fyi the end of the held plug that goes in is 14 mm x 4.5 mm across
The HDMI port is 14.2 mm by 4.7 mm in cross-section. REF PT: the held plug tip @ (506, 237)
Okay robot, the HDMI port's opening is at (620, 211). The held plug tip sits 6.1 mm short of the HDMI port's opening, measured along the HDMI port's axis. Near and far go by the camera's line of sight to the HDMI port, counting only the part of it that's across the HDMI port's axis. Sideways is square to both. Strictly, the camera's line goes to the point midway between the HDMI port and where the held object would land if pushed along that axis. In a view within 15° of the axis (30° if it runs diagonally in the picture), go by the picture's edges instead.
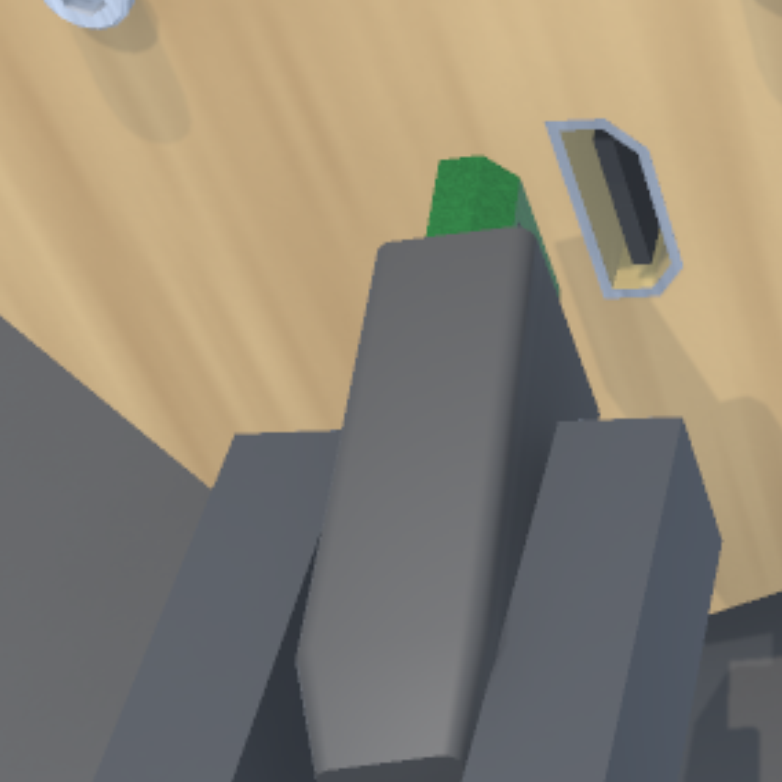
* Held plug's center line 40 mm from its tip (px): (438, 733)
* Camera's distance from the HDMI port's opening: 15.0 cm
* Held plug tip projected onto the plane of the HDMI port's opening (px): (525, 177)
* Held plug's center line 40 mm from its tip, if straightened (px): (351, 741)
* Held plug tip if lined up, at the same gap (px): (605, 271)
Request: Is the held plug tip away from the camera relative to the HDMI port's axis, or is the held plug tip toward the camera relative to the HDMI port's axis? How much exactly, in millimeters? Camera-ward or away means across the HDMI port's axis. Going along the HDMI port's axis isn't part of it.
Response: Toward, 0.5 mm
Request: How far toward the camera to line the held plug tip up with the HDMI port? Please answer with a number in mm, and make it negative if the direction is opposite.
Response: -0.5
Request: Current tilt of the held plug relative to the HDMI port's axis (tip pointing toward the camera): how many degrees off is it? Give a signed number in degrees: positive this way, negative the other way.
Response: -3
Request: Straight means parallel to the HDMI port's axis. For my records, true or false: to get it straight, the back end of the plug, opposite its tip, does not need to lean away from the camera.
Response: False
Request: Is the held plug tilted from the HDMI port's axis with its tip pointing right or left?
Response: Left
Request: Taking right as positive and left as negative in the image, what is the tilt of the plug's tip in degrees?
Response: -6°
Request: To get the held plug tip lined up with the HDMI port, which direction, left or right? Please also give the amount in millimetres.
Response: Right, 6.6 mm
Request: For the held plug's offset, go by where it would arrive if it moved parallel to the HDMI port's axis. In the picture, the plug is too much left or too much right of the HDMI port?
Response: Too much left
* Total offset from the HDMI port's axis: 6.6 mm
